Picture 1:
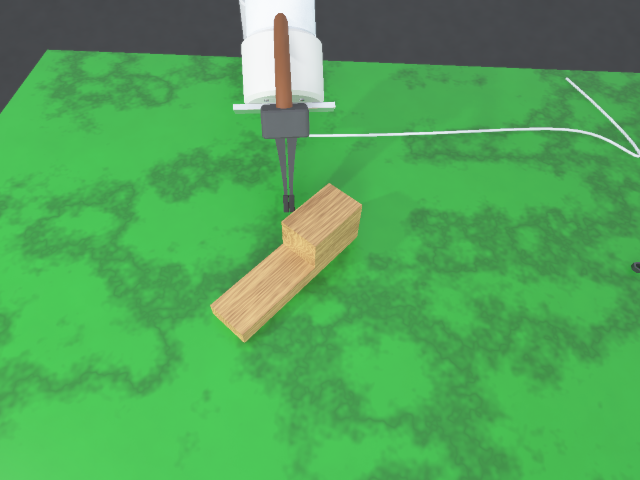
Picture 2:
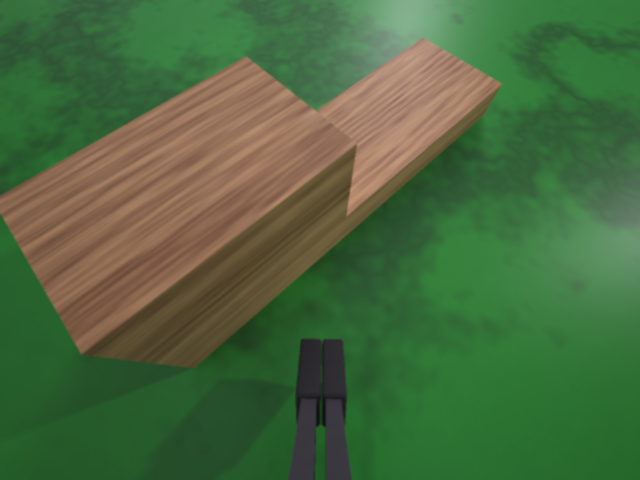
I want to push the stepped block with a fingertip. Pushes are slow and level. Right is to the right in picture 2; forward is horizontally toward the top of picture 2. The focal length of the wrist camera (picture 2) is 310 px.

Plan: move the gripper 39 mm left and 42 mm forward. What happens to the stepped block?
It slides, and turns clockwise by about 25° (seen from above).
